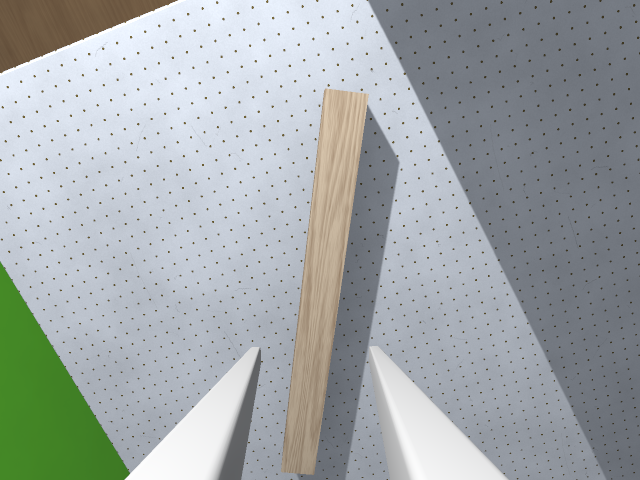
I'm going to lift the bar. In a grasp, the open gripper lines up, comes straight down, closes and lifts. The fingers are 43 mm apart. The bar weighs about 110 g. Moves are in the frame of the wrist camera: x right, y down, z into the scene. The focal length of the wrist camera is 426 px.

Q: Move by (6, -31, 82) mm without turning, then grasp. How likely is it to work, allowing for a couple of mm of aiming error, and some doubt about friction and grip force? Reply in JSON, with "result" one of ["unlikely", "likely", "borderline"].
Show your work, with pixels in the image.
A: Open fingertips: (290, 265) and (363, 264)
Their height above the table: 33 mm
Way in: clear.
Between the pads: nothing. They close 4 mm short of it.
Answer: {"result": "unlikely"}
